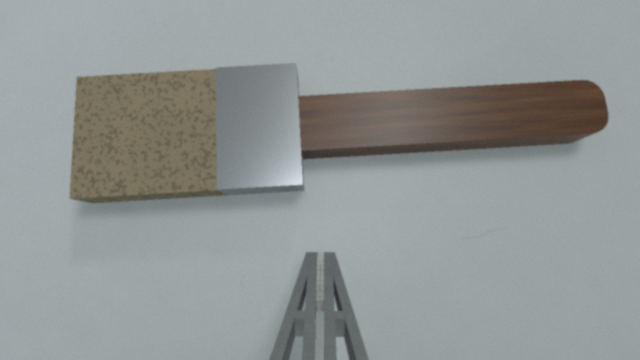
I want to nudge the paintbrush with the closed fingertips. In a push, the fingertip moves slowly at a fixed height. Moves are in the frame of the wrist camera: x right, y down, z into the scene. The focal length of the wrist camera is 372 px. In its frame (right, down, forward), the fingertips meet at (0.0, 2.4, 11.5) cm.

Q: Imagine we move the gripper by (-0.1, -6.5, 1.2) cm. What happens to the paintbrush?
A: It slides, and turns counterclockwise by about 20° (seen from above).

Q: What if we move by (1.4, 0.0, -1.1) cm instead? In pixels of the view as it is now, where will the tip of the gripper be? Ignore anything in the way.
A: (369, 265)
